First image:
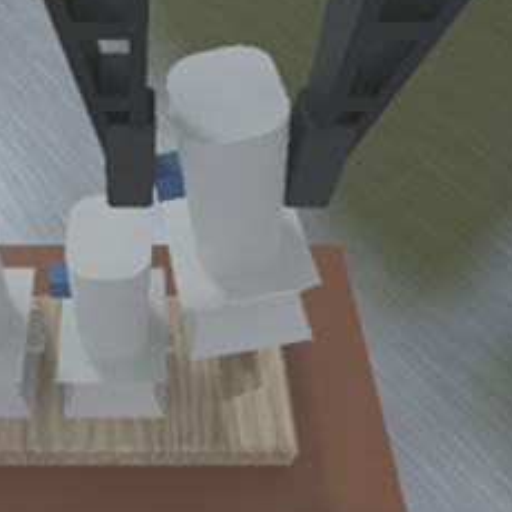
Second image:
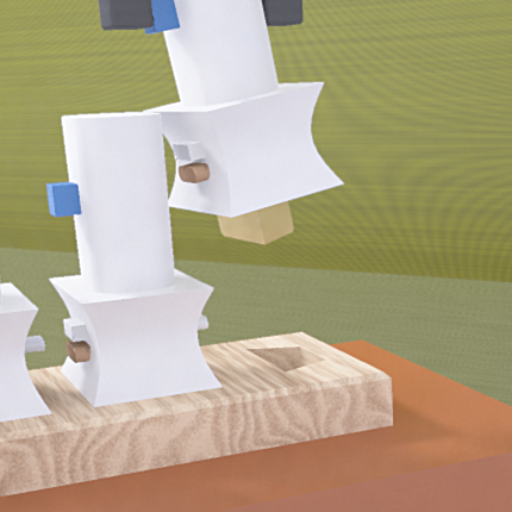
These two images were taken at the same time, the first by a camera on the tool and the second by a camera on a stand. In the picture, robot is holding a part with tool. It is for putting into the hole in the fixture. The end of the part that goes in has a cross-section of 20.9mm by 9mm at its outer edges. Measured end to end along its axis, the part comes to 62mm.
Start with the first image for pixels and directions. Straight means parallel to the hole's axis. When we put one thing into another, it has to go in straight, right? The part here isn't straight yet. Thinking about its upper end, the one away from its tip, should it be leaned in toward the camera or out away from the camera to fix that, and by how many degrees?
Out away from the camera, 4 degrees.

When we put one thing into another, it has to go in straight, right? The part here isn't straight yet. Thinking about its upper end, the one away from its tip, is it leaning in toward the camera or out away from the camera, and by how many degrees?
In toward the camera, 4 degrees.

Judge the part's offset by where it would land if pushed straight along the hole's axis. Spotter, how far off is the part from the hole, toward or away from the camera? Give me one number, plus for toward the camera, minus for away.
+1.6 mm

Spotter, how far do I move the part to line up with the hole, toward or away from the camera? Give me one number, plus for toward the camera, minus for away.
-1.6 mm

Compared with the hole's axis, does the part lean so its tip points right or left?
right

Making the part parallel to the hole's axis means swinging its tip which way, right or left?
left

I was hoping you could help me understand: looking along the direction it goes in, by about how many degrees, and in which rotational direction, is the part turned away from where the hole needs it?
6° counterclockwise

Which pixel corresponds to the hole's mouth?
[238, 361]

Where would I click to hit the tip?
[236, 306]

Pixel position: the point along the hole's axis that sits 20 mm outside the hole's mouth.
[250, 322]

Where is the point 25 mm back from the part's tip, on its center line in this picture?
[233, 240]

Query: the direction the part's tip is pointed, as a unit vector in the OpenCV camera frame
[0.17, 0.55, 0.82]

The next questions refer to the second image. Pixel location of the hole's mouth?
[288, 356]

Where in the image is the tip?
[261, 234]

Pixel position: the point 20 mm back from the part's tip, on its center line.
[240, 139]

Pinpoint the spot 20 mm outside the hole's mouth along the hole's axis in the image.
[283, 266]

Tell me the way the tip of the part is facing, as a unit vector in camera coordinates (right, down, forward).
[0.18, 0.91, 0.37]

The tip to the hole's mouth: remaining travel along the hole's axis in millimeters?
27.2 mm

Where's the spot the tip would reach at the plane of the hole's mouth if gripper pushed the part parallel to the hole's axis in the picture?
[270, 359]

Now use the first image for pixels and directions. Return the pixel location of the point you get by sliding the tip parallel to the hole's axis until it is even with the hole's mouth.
[222, 361]
